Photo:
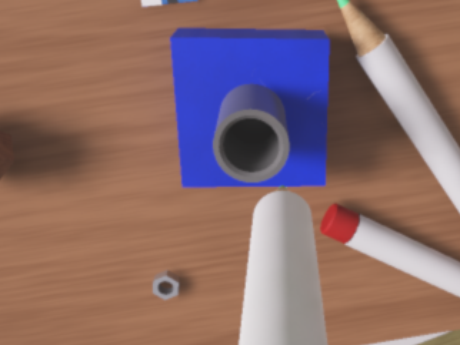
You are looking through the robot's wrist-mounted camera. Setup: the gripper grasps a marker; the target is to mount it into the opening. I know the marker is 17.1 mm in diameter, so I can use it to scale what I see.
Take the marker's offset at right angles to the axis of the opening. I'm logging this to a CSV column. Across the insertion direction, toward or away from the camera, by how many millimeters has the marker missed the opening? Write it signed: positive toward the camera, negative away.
-5
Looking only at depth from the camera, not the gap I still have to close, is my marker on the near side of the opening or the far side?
It's on the far side.
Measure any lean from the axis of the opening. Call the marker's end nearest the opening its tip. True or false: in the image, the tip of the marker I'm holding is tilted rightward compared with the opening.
True
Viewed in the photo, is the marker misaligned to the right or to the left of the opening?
Right
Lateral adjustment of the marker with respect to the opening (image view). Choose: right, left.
Left
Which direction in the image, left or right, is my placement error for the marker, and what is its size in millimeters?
Right, 11 mm
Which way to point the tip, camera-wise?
Toward the camera.
